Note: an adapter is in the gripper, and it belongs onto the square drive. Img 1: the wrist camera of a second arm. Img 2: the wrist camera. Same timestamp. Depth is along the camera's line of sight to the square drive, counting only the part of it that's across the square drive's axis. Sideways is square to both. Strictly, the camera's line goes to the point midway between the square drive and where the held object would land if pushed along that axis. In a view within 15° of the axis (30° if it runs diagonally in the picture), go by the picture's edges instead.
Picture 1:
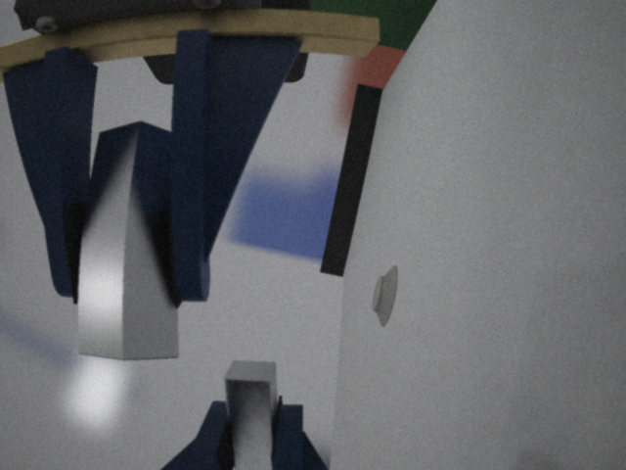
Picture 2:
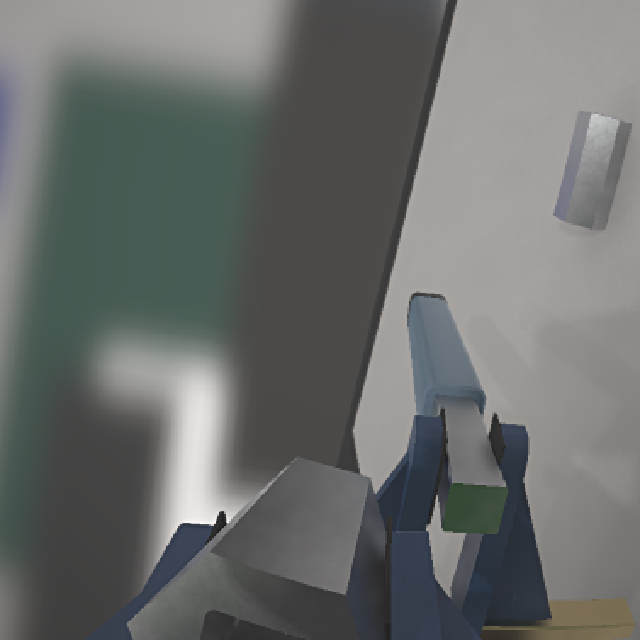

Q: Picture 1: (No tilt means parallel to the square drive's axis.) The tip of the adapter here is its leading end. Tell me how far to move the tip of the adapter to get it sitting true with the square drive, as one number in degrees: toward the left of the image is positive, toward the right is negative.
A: -3.6°

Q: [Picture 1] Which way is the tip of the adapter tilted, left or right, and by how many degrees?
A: Left, 3.6 degrees
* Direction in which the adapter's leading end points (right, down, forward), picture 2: [0.01, 0.19, 0.98]

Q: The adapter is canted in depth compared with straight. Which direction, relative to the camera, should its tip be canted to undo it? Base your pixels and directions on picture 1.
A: Away from the camera
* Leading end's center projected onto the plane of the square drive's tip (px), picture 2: (320, 514)
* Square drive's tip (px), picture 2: (474, 509)
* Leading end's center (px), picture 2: (317, 525)
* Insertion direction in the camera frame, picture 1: [0.00, 1.00, 0.05]
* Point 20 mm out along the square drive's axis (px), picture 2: (492, 584)
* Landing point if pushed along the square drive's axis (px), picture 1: (134, 367)
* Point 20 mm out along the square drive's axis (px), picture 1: (246, 274)
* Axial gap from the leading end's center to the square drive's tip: 3.2 mm

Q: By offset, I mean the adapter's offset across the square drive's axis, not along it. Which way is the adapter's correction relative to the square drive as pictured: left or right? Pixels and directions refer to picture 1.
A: Right
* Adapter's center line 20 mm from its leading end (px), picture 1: (132, 258)
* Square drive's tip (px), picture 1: (250, 370)
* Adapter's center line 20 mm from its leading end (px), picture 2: (297, 569)

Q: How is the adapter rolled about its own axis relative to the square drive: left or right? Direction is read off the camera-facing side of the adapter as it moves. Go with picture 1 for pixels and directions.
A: Left

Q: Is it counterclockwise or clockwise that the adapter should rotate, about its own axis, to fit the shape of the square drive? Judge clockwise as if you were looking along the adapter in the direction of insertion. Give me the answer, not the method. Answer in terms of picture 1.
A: Counterclockwise
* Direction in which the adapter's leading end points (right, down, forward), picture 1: [0.04, 0.97, -0.22]
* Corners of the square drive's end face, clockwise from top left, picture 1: (233, 360), (276, 361), (271, 381), (222, 378)
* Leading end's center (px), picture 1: (131, 353)

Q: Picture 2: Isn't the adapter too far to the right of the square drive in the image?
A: No

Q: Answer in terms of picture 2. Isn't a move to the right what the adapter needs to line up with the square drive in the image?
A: Yes
